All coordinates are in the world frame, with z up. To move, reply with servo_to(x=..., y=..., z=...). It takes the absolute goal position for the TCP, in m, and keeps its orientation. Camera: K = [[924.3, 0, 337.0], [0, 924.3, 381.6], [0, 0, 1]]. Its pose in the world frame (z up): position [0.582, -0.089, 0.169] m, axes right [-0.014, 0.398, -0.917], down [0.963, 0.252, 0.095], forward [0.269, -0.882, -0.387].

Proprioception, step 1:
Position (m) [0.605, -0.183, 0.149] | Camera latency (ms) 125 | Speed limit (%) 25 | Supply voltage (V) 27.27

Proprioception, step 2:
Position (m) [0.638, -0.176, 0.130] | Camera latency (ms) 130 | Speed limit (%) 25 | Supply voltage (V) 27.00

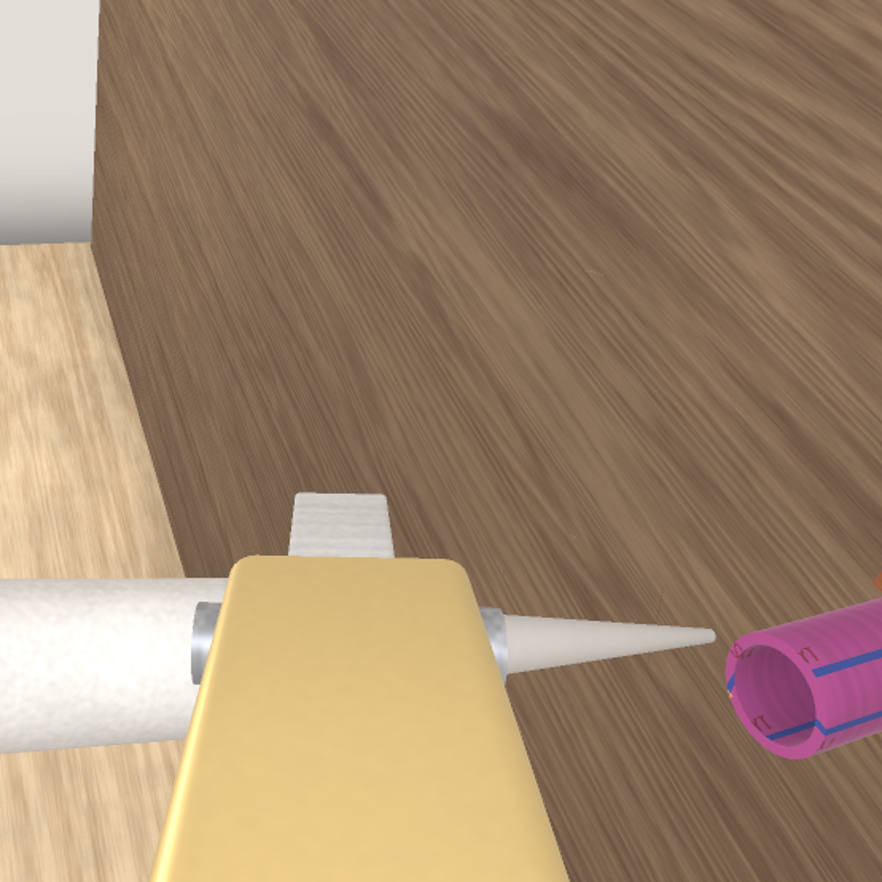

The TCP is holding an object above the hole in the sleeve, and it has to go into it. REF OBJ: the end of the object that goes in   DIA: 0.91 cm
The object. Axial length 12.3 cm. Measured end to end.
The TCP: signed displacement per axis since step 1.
[0.033, 0.007, -0.019]
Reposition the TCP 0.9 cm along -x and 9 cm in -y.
servo_to(x=0.629, y=-0.266, z=0.130)
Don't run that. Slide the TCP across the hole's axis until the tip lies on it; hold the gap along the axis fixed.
servo_to(x=0.643, y=-0.167, z=0.130)
